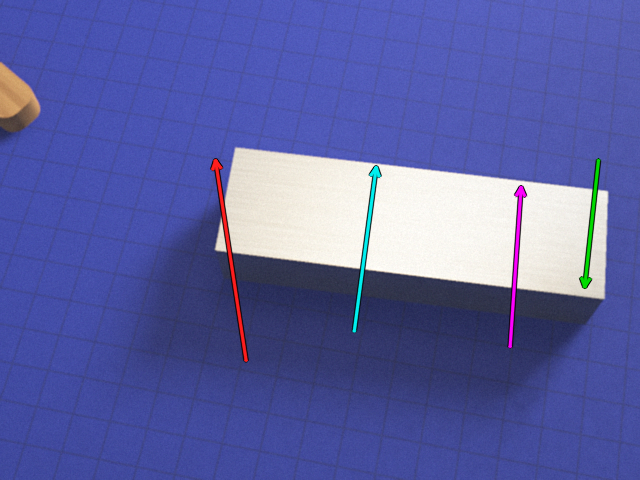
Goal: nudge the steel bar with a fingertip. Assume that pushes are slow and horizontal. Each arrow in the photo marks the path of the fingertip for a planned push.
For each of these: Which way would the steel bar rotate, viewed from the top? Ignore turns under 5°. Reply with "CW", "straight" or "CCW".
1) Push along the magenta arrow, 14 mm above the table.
CCW
